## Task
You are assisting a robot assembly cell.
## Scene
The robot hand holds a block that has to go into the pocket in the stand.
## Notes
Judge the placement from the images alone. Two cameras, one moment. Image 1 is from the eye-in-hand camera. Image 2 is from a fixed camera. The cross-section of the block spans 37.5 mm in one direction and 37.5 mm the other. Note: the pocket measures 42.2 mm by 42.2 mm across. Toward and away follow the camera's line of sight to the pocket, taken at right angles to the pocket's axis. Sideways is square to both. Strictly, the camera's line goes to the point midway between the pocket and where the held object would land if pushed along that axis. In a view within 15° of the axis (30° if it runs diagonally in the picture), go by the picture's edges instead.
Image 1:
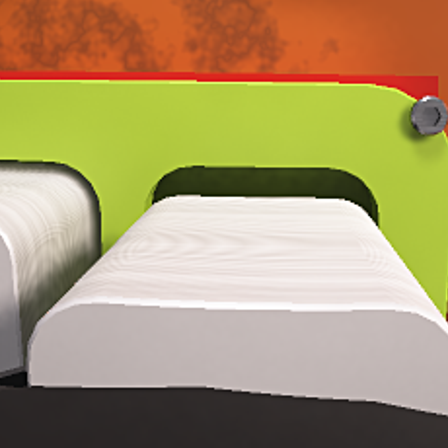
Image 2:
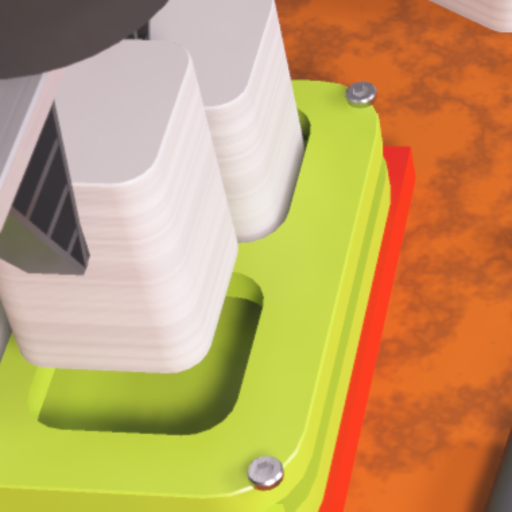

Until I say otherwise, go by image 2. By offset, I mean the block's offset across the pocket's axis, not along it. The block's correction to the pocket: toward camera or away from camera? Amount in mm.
Toward camera, 0.6 mm.
